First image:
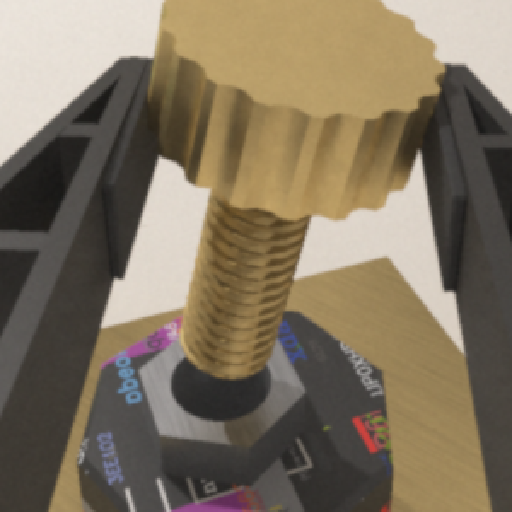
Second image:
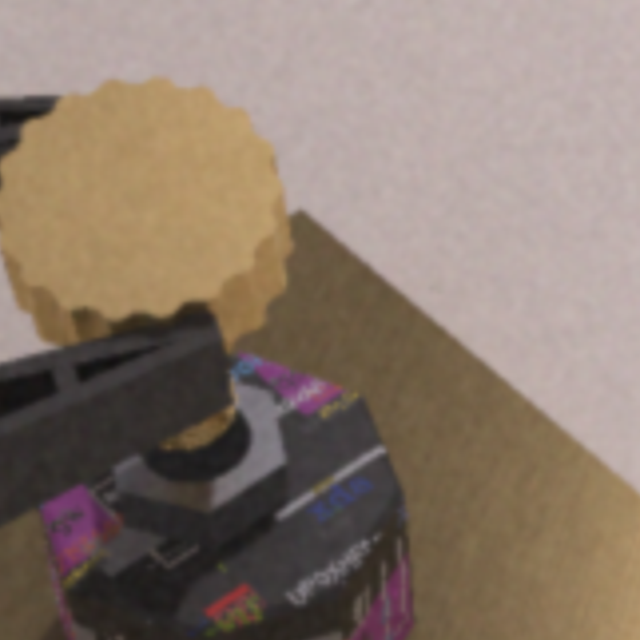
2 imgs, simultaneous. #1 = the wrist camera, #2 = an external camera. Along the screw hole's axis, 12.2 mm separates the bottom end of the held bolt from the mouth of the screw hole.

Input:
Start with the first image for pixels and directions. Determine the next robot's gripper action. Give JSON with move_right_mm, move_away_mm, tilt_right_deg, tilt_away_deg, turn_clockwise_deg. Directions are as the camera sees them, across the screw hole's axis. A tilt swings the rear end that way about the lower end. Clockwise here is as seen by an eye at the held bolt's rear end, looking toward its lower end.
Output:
{"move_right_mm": -1.2, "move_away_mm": 1.5, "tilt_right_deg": -11, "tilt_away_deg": 5, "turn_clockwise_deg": 0}
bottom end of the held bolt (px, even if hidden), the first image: (225, 341)
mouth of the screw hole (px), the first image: (221, 380)
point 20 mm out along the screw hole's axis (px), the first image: (218, 306)
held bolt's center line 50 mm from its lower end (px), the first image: (275, 146)
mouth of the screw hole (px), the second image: (195, 440)
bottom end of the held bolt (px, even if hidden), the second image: (183, 404)
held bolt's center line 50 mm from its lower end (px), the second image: (153, 266)
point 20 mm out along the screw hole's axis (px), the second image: (184, 369)
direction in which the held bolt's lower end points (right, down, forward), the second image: [-0.07, 0.49, 0.87]
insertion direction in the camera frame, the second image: [-0.05, 0.67, 0.74]
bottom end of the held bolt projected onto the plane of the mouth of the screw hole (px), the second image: (189, 447)
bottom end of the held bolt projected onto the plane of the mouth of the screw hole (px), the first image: (227, 385)
